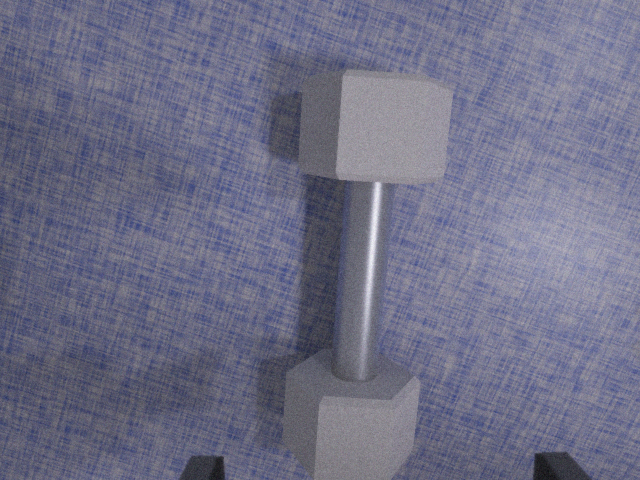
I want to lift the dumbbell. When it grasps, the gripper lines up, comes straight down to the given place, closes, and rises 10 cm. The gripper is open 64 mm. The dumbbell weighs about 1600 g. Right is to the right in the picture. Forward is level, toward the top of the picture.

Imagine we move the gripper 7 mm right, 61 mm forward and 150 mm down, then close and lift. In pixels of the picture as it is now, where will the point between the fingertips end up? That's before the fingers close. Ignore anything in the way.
(362, 159)

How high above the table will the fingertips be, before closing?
28 mm

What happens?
A finger hits the dumbbell on the way in.
